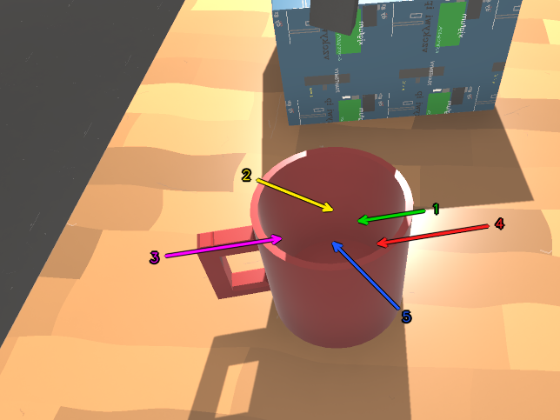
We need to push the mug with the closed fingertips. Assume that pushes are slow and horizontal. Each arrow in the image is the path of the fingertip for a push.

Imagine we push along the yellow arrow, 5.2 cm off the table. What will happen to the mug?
It slides, and turns clockwise by about 35° (seen from above).
